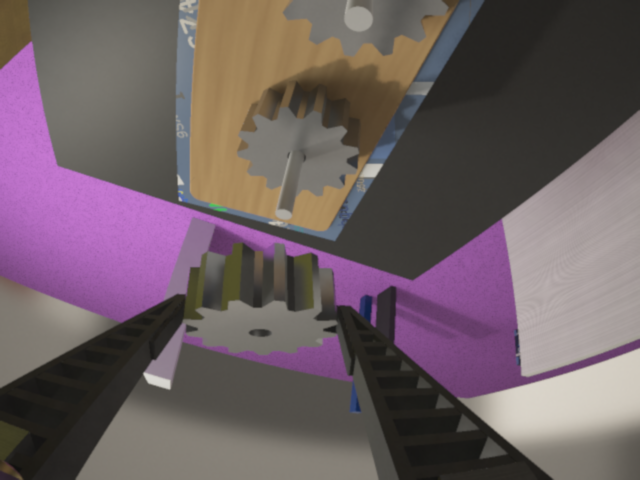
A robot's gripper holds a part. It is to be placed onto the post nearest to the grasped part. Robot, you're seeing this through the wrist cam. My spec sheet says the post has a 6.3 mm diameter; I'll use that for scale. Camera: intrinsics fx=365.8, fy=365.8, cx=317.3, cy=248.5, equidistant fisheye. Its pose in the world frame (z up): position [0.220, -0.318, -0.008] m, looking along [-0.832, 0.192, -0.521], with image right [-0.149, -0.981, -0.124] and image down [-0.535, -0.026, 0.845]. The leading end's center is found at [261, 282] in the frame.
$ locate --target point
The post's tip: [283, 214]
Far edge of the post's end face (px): [282, 219]
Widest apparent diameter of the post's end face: 17 px
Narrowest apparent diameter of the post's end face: 10 px
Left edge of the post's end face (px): [275, 212]
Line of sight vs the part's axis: 62°
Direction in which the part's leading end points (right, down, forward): [-0.05, -0.84, 0.54]
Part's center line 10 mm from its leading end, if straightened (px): [255, 307]
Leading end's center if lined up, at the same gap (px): [270, 272]
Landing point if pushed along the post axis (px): [273, 227]
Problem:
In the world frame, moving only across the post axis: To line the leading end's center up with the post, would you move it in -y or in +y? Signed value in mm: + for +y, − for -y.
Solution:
-5.9
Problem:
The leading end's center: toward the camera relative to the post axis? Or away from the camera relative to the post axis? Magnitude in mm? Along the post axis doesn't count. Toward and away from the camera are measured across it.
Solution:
9.9 mm away
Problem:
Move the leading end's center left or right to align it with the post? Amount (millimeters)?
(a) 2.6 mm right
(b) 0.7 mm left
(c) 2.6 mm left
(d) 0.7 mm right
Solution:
a
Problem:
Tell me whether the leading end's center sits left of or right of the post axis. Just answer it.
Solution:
Left
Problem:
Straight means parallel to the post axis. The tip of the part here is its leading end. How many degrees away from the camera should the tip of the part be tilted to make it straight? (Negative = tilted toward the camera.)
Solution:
-4°
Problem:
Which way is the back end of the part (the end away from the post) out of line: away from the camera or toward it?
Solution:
Toward it
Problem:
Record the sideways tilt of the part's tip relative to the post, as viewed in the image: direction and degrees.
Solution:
Left, 10°
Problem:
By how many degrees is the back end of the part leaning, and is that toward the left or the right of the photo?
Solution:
10°, toward the right.
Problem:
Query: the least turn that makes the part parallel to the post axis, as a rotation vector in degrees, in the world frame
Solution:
[-10, 0, 0]
